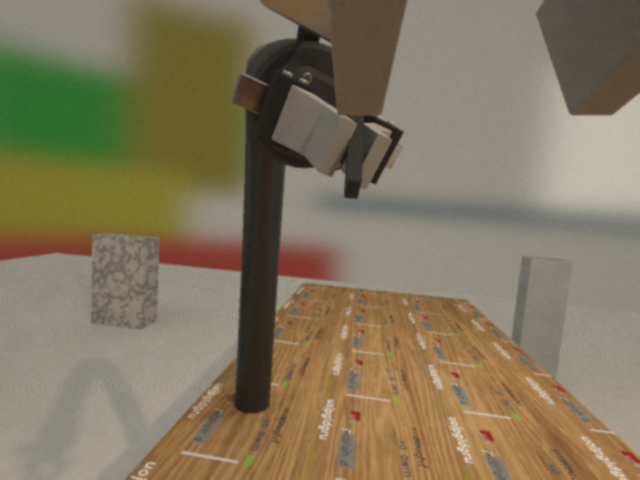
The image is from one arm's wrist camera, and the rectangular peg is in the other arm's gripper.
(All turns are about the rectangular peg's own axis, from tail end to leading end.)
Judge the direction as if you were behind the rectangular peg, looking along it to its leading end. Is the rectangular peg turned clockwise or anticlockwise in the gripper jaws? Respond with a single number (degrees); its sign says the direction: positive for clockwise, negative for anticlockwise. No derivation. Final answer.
27.1
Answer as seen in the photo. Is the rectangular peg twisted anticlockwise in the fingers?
Yes
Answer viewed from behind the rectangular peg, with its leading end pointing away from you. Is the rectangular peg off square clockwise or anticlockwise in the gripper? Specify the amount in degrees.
27.1 degrees clockwise
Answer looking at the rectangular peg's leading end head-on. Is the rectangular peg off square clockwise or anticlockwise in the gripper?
Anticlockwise
